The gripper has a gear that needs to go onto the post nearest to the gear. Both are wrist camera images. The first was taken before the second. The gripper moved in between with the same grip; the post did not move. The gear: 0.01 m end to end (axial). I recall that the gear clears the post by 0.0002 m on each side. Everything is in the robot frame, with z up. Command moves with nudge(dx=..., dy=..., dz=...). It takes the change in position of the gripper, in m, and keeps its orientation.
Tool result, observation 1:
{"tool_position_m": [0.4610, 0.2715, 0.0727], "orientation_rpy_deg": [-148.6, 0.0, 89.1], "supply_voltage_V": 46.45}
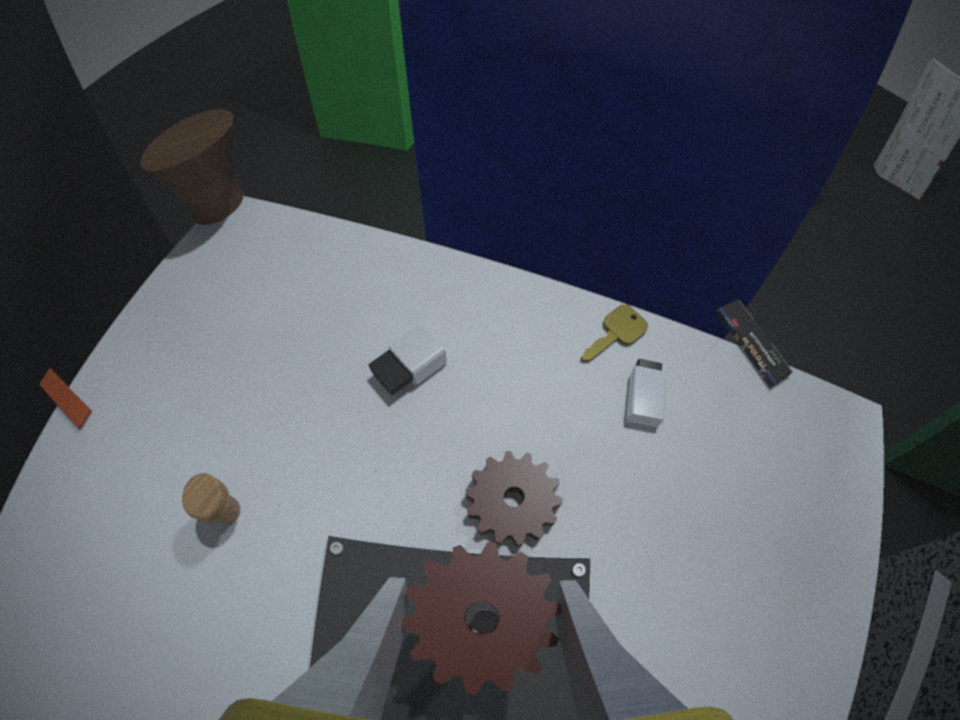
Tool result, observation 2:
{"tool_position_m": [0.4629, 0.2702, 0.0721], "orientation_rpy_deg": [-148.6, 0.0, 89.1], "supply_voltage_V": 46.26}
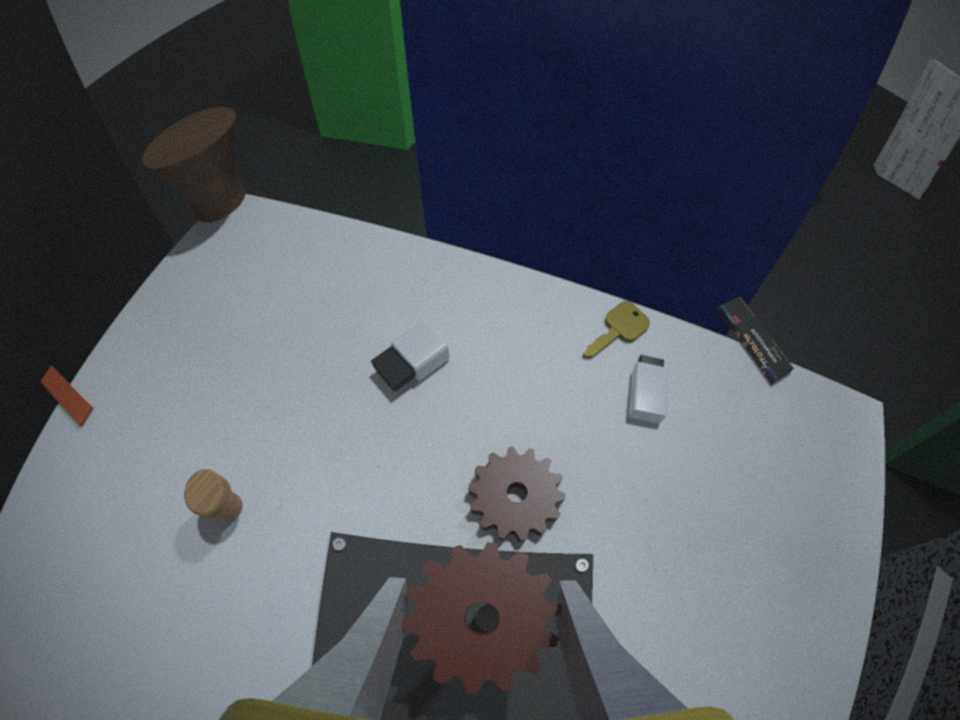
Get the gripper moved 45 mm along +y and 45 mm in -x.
nudge(dx=-0.0450, dy=0.0450, dz=0.0000)
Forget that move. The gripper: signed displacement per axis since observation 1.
[0.0019, -0.0013, -0.0006]
